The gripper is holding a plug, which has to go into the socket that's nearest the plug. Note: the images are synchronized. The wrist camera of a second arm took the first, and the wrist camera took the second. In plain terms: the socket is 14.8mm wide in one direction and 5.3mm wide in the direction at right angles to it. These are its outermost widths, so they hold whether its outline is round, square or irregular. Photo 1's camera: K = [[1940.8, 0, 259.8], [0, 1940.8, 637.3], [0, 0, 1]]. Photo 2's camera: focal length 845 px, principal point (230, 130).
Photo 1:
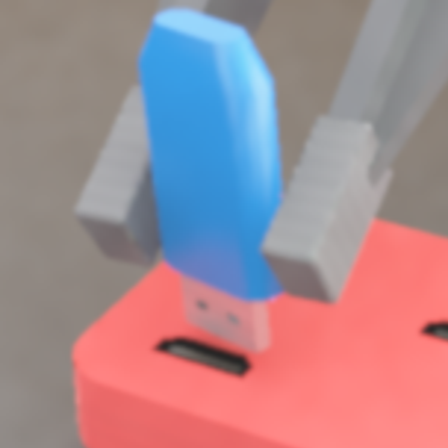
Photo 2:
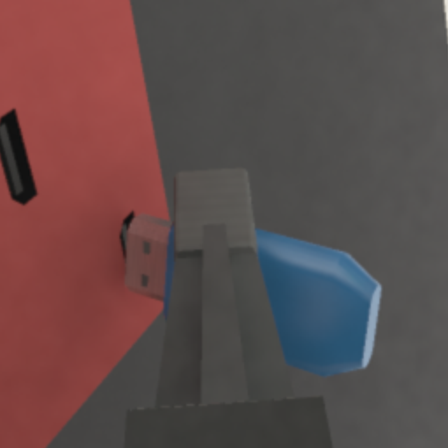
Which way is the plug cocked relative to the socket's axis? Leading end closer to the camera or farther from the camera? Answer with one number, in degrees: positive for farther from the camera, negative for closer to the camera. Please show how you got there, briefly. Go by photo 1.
If it were straight, the plug would be seen about 56° from end-on
It's seen about 59° from end-on
Its back end leans 59 - 56 = 3° farther from the camera, so its leading end points closer to the camera
Final answer: -3
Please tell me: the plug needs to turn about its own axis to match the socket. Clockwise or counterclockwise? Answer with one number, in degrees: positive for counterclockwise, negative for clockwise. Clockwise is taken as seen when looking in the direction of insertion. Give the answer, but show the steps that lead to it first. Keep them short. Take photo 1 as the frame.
Across its leading end, its midline runs from (220, 338) to (243, 325)
Matched to the socket, that would run from (224, 340) to (240, 323)
So it's rolled about 15° clockwise
Final answer: 15
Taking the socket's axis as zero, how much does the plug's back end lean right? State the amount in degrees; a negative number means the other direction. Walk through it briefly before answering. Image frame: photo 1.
Leading end at (232, 331)
30 mm back along its center line: (210, 131)
If it were straight, that would be at (229, 134)
The difference has a component of 18.5 px left
At about 7.8 px/mm, that's 18.5 / 7.8 = 2.4 mm
Its back end leans asin(2.4 / 30) = 5° that way, so its leading end points right
Final answer: -5
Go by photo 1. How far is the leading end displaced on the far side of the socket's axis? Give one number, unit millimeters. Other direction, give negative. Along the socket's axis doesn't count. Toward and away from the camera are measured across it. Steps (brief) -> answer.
Photo 1: leading end at (232, 331), socket at (205, 354)
Photo 2: leading end at (132, 253), socket at (132, 251)
Let g be the gap along the axis, d the offset away from photo 1's camera, and s the offset to the right in photo 1
s ≈ 3.8 mm
In photo 1 it looks 3.0 mm out along the axis: 0.82 g + 0.57 d = 3.0
In photo 2 it looks 0.3 mm across the axis (down is positive): 0.95 d - 0.31 s = 0.3
Solving: g = 2.6 mm, d = 1.6 mm
Final answer: 1.6
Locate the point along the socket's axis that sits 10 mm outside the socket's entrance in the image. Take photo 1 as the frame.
(203, 293)
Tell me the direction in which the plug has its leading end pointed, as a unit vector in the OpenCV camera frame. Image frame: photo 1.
[0.08, 0.76, 0.65]
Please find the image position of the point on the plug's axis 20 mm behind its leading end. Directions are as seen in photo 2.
(233, 284)
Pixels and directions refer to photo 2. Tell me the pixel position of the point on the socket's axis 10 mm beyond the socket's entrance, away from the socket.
(179, 262)
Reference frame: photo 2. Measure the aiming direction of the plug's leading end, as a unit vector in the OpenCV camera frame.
[-0.89, -0.19, 0.42]
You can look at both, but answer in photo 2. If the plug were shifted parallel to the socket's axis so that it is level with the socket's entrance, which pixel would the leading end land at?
(119, 250)
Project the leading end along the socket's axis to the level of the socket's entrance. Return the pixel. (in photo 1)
(232, 347)
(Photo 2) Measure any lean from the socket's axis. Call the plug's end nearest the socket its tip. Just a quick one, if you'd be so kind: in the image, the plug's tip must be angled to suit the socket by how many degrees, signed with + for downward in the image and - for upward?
+4°
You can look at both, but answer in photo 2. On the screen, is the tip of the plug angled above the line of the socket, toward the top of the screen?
Yes
